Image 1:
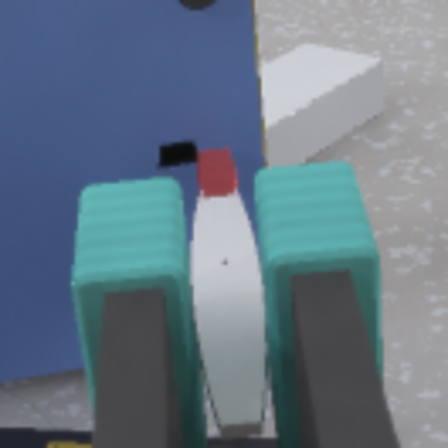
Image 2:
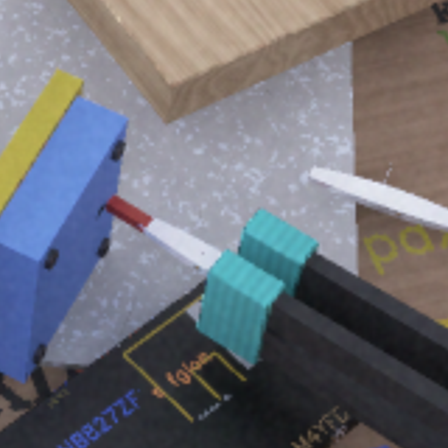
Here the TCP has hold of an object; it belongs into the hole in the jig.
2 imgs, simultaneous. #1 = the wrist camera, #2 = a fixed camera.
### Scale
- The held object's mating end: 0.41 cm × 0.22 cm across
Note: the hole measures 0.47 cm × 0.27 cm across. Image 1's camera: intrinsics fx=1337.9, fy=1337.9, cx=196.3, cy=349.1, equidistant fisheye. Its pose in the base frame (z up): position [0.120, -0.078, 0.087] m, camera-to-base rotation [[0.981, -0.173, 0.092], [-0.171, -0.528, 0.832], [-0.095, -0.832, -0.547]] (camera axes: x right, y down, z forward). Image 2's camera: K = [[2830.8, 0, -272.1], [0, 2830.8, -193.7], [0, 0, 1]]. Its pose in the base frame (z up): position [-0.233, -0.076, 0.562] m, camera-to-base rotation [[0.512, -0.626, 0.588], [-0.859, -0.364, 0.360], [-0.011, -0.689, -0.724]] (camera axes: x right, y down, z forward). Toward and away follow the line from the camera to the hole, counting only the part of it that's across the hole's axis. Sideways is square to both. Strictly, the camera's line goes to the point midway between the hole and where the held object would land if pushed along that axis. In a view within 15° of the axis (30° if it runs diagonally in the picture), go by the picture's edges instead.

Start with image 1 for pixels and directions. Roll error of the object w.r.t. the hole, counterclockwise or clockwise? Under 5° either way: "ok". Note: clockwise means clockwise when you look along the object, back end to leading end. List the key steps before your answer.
Across its leading end, its midline runs from (195, 160) to (233, 156)
Matched to the hole, that would run from (195, 160) to (233, 156)
So it's rolled about 0°
So: ok
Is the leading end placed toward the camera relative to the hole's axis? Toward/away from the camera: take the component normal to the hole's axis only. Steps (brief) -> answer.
Image 1: leading end at (214, 158), hole at (178, 154)
Image 2: leading end at (109, 201), hole at (101, 209)
Let g be the gap along the axis, d the offset away from image 1's camera, and s the offset to the right in image 1
s ≈ 3.4 mm
In image 1 it looks 1.8 mm out along the axis: 0.43 g + 0.9 d - 0.02 s = 1.8
In image 2 it looks 1.0 mm out along the axis: 0.98 g + 0.18 d + 0.06 s = 1.0
Solving: g = 0.5 mm, d = 1.8 mm
So: No
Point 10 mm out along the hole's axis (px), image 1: (194, 194)
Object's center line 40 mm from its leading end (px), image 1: (235, 369)
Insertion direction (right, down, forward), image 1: [-0.17, -0.53, 0.83]
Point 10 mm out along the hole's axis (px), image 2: (141, 227)
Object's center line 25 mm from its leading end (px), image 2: (202, 257)
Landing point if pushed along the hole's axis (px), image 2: (108, 200)
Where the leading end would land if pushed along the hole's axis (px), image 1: (214, 156)
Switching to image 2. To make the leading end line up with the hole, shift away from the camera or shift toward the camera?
Toward
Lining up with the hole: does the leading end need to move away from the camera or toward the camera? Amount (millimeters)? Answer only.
Toward, 2.9 mm
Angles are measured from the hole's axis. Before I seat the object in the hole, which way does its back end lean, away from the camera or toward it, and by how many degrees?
Toward the camera, by 5 degrees.
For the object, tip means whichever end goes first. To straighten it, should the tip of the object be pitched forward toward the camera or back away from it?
The tip should be pitched forward toward the camera.
